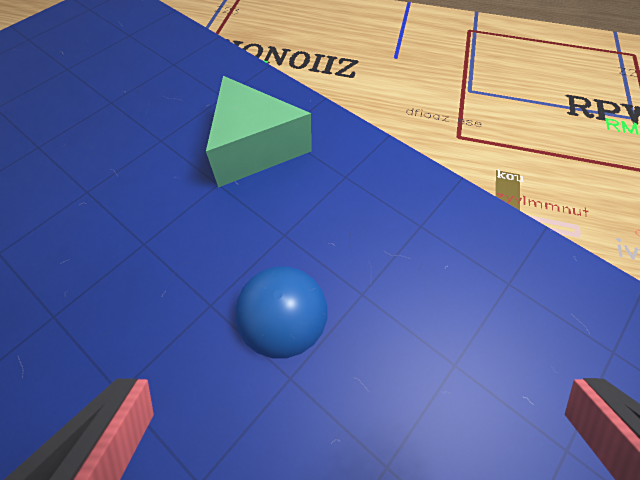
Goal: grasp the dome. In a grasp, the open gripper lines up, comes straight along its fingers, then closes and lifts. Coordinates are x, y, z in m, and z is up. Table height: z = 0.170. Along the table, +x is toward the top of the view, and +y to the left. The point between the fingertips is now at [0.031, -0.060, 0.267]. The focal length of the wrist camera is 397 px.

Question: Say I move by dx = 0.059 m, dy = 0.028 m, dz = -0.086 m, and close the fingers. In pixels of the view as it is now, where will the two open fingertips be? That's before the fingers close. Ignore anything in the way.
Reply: [184, 297] and [379, 297]

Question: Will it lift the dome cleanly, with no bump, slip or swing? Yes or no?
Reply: Yes

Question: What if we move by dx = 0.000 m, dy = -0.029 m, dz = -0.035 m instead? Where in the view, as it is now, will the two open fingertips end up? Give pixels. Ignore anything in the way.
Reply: [288, 415] and [599, 415]

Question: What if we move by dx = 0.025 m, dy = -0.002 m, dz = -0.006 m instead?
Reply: [184, 304] and [533, 305]

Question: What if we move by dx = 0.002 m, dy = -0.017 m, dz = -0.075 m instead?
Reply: [263, 421] and [506, 420]
